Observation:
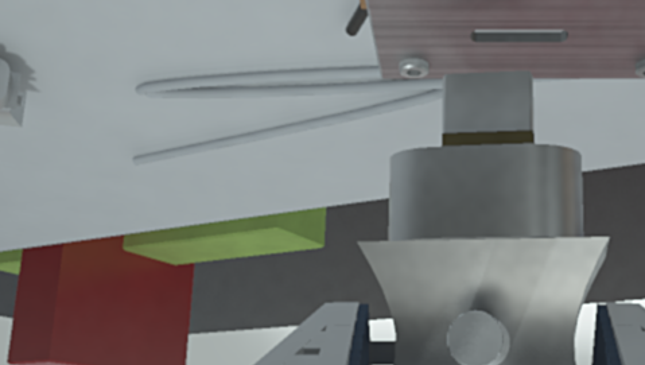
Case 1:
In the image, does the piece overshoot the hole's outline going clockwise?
No.
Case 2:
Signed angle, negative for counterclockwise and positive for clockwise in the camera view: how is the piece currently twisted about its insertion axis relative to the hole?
-7°
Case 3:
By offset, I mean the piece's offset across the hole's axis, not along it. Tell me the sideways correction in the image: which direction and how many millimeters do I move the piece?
Right, 4.5 mm
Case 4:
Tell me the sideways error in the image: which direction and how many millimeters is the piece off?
Left, 4.5 mm
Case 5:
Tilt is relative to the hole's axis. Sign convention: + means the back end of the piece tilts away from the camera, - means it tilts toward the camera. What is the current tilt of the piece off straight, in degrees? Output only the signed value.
+5
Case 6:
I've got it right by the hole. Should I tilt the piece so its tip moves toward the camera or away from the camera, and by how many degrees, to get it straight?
Tip away from the camera, 5°
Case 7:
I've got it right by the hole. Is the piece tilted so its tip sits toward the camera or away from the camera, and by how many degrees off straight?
Tip toward the camera, 5°
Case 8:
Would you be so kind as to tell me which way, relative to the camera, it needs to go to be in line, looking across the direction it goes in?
Away from the camera
